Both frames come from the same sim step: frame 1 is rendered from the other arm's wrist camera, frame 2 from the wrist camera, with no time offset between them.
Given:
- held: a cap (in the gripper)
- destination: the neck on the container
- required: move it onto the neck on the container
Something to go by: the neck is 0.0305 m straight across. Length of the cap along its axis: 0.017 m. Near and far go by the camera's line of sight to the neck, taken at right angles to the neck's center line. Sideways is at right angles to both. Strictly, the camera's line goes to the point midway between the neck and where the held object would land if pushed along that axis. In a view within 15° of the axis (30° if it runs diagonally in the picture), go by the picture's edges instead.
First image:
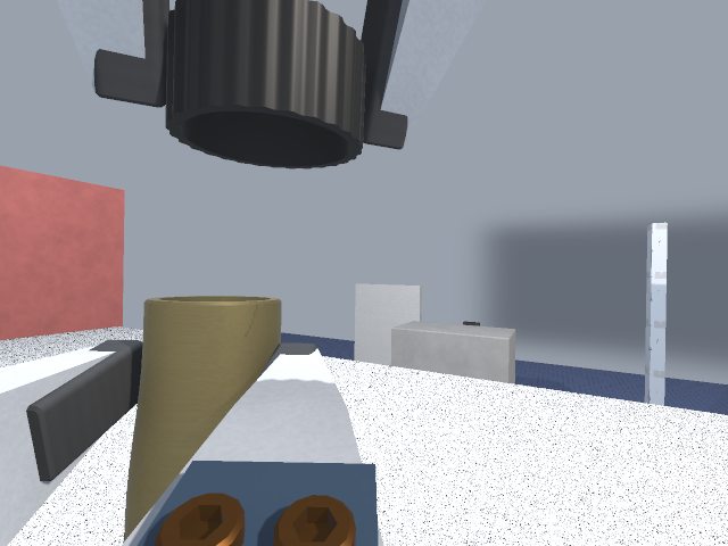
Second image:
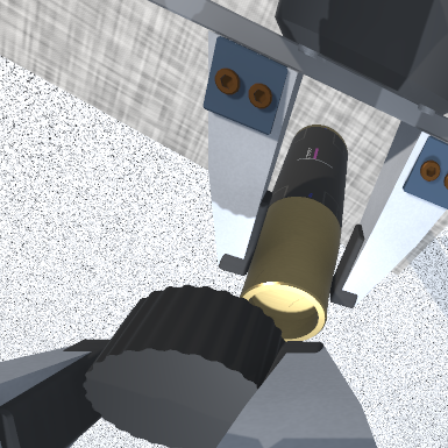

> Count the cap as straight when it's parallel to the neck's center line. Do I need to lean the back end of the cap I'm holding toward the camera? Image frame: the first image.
No.
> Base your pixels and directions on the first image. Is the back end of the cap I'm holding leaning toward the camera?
Yes.
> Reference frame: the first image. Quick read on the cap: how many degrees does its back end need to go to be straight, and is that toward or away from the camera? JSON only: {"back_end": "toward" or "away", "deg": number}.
{"back_end": "away", "deg": 3.2}
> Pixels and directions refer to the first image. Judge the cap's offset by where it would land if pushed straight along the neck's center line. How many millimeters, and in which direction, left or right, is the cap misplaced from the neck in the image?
10 mm, right
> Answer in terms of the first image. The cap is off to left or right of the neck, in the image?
Right
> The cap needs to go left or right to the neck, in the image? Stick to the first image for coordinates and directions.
Left
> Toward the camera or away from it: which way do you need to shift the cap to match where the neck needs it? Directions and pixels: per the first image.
Away
